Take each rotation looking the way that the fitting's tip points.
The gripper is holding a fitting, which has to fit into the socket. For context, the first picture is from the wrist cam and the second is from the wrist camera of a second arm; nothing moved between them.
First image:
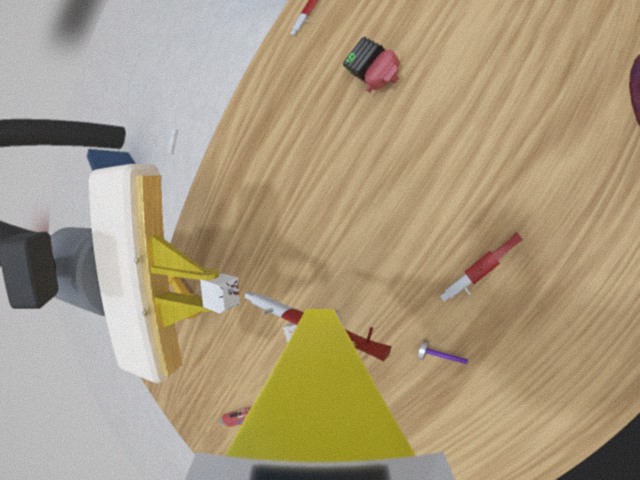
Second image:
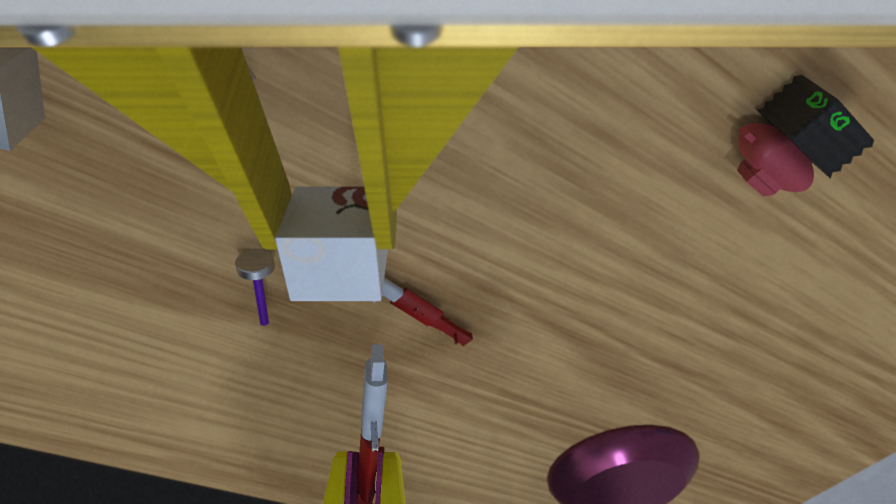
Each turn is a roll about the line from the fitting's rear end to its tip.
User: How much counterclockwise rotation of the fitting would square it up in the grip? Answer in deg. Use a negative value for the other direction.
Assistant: 9
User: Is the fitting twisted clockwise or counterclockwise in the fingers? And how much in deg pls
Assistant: 9 degrees clockwise
